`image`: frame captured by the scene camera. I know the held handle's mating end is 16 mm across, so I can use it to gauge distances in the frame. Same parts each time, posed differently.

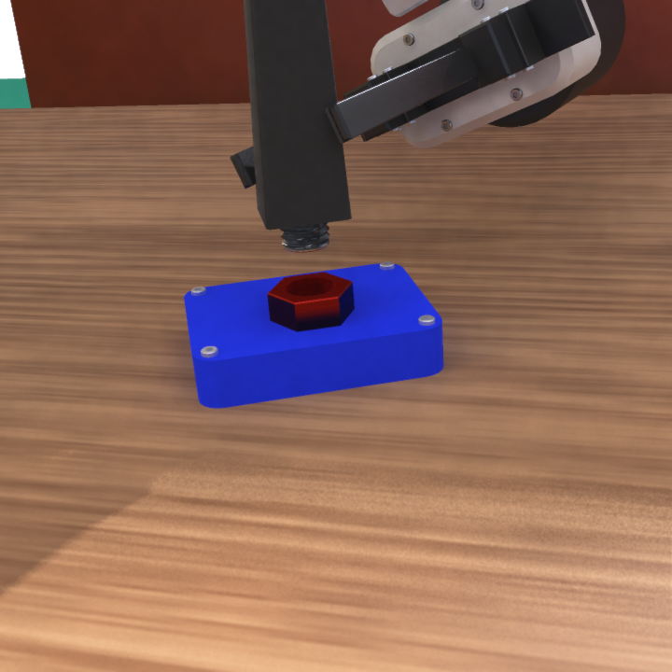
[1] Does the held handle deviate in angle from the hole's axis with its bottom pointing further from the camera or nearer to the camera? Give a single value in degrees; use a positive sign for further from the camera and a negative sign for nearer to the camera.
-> 0
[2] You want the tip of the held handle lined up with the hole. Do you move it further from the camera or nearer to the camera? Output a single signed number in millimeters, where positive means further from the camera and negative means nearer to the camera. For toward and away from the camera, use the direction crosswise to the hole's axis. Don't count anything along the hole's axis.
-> 0
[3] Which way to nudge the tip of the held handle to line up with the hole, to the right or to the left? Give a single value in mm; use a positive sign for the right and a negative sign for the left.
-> 0
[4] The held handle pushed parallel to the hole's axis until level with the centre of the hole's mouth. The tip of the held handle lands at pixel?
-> [309, 286]
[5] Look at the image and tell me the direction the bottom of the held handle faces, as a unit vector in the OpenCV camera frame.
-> [0.08, 0.91, 0.41]
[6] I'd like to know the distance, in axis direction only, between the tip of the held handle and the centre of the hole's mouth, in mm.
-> 14 mm

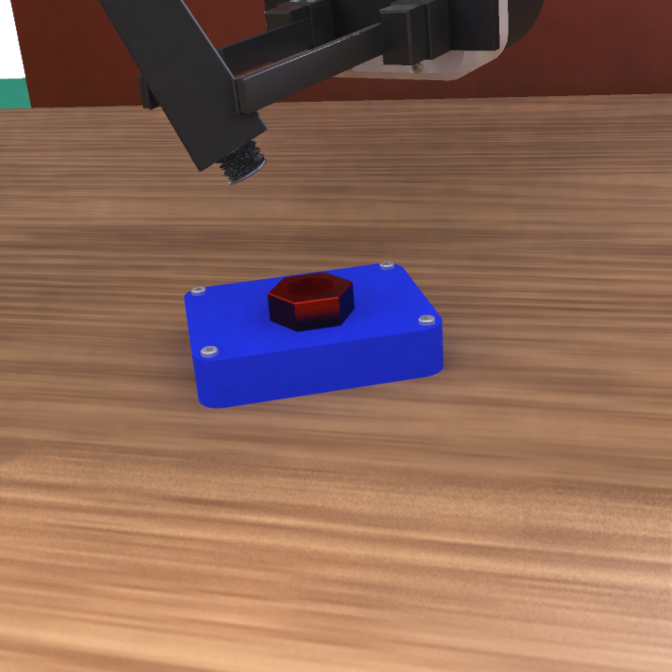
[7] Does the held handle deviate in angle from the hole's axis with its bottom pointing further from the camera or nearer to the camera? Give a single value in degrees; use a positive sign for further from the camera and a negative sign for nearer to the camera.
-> -3
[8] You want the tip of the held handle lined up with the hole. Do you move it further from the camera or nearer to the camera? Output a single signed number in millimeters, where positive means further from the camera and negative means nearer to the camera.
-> -30
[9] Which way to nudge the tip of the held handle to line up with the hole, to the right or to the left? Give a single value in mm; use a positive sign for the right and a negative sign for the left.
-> 17
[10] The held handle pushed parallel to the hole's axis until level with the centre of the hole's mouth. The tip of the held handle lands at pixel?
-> [258, 260]
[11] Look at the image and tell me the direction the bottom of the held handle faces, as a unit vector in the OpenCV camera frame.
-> [0.51, 0.79, 0.34]
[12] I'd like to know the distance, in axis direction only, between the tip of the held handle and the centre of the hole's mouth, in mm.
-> 32 mm

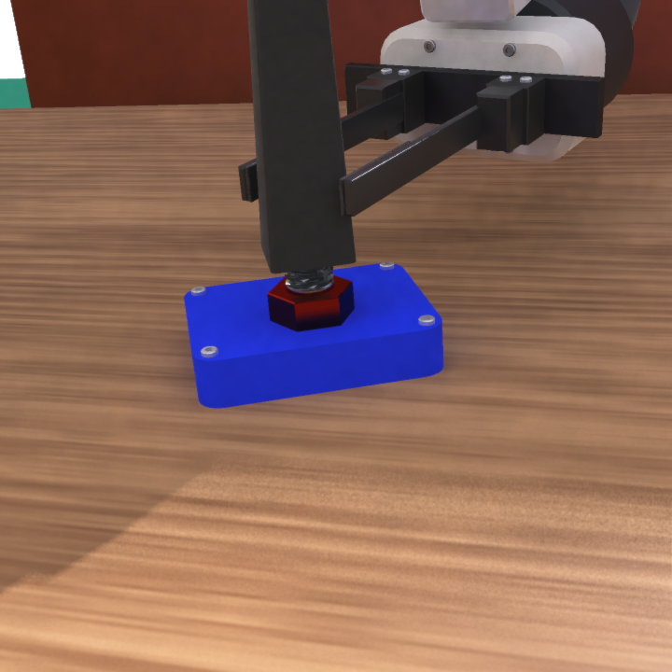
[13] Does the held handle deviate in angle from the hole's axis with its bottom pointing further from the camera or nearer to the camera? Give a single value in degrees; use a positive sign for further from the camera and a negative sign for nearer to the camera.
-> 2
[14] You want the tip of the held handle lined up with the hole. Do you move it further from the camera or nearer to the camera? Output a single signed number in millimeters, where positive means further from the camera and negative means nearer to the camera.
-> 5
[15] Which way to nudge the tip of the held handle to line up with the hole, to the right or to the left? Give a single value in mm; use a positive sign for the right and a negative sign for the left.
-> 0
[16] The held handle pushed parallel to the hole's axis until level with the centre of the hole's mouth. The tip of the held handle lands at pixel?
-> [310, 292]
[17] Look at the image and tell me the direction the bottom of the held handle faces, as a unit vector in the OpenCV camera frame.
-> [0.06, 0.89, 0.45]
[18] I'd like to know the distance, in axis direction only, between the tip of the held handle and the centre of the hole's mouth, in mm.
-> 3 mm

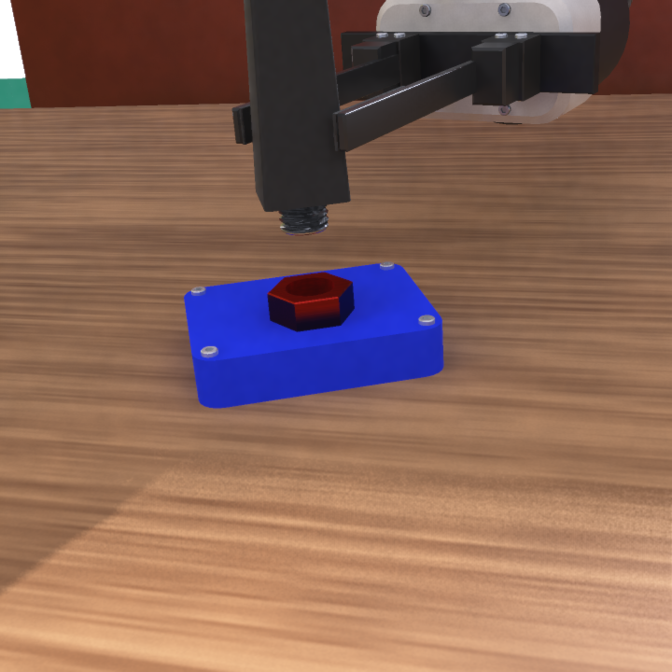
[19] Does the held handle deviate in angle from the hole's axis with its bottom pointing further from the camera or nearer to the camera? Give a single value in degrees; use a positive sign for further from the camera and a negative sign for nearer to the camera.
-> 0
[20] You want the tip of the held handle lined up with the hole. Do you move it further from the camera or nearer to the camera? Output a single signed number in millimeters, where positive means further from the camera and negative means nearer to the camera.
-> 0
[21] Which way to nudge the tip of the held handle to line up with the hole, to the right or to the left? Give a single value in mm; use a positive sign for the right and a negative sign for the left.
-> 0
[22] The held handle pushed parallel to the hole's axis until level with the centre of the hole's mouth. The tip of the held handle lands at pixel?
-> [310, 286]
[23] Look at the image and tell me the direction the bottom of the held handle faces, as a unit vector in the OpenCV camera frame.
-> [0.07, 0.91, 0.41]
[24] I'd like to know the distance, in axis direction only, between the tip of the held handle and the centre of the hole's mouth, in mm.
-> 20 mm

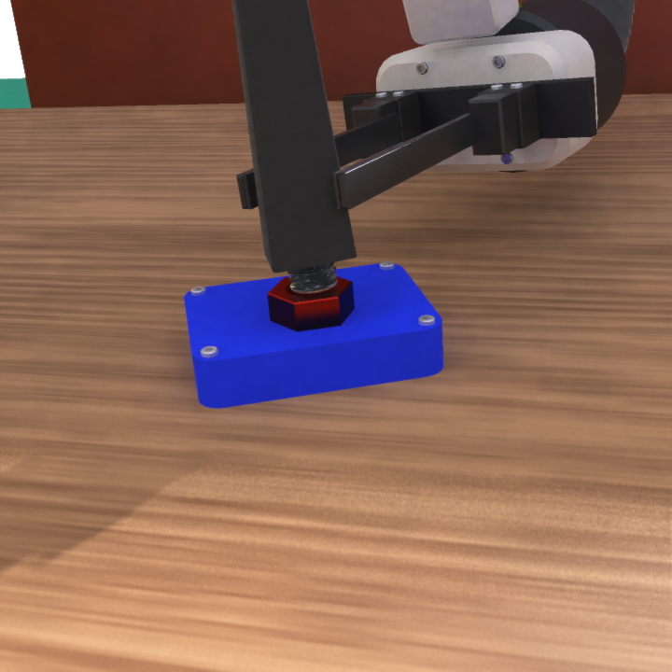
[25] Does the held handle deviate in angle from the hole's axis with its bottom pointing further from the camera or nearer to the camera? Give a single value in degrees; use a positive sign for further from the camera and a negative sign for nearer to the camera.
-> -4
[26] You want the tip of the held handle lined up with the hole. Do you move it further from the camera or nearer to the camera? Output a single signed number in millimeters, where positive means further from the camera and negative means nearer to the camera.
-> 2
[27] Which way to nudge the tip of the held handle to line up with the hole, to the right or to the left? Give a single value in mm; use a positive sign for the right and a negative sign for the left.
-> -1
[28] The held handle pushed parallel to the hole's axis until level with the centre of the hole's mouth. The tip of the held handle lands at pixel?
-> [314, 288]
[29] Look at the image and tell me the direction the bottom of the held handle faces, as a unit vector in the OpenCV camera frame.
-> [0.14, 0.93, 0.35]
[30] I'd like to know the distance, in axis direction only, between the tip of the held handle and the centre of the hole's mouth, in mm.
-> 1 mm

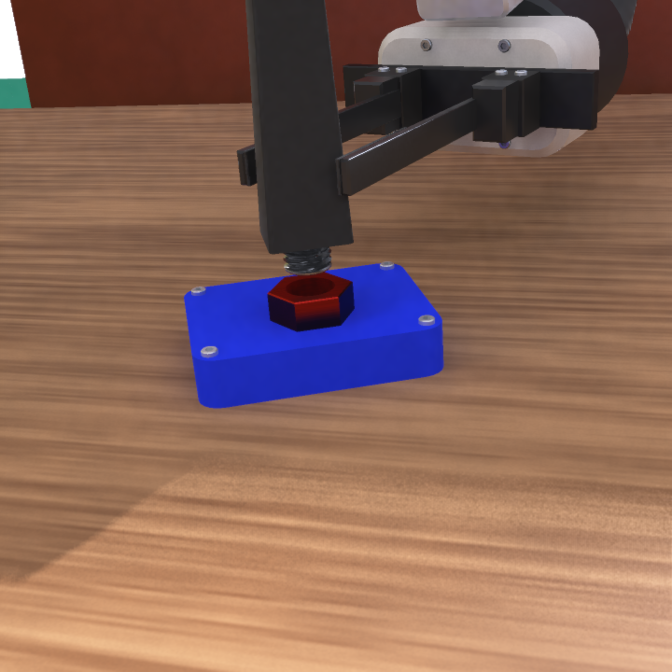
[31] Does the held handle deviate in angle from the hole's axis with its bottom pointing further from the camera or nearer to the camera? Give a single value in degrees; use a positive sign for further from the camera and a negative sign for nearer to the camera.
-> 0
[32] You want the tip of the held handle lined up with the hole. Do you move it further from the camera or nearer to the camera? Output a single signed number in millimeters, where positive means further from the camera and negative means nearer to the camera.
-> 0
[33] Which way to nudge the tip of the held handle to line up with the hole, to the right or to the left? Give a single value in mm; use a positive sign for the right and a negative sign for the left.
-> 0
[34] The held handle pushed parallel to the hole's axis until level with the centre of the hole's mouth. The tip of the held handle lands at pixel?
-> [310, 286]
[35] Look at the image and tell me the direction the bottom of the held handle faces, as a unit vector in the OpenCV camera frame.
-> [0.07, 0.91, 0.41]
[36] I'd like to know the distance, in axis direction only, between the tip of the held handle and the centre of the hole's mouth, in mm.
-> 7 mm

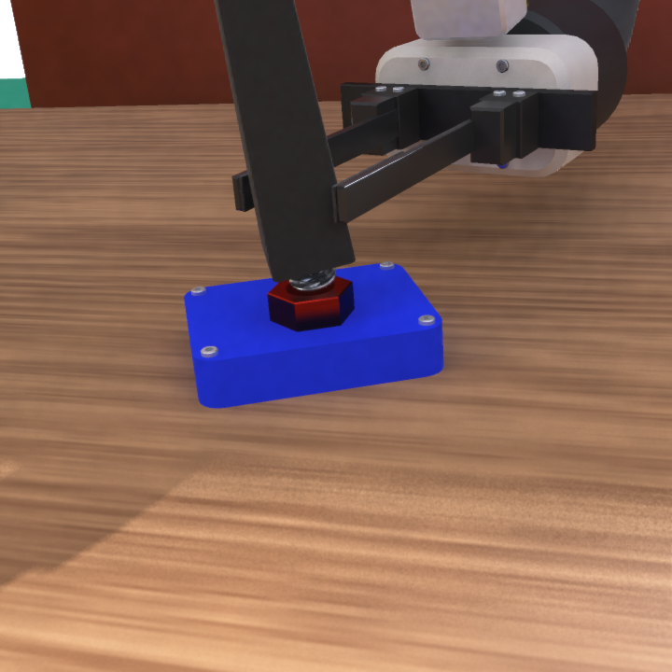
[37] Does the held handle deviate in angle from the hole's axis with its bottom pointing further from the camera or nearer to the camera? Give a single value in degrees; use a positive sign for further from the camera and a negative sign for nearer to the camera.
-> 13
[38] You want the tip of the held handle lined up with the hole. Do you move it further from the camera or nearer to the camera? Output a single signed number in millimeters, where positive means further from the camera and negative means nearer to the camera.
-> -1
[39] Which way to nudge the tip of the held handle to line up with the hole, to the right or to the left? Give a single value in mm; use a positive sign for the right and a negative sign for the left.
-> -1
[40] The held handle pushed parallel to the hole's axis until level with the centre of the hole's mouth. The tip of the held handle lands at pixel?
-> [313, 284]
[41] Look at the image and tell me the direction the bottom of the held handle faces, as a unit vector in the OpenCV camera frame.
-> [0.16, 0.78, 0.60]
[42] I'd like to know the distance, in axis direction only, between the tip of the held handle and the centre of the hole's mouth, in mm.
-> 2 mm
